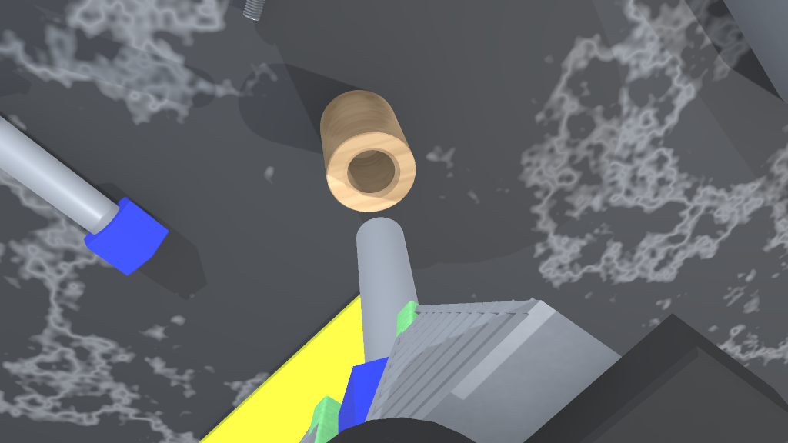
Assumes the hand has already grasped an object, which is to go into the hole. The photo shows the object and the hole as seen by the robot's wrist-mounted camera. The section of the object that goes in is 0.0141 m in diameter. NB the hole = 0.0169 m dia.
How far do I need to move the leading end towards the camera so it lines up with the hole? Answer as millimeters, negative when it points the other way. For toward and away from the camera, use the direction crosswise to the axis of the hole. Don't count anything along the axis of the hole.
1.9

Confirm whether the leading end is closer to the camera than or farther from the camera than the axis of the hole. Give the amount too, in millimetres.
1.9 mm farther
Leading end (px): (380, 238)

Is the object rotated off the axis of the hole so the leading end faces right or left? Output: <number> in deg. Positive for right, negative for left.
3

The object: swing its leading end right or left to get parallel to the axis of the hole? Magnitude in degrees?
3 deg left
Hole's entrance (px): (371, 174)
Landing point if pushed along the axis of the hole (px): (365, 181)
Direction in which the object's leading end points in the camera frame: [-0.09, -0.49, 0.87]
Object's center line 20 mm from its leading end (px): (385, 276)

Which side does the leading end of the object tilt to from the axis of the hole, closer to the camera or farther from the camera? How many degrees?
4 deg farther

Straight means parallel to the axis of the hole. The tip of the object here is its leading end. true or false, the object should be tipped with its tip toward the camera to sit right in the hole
true
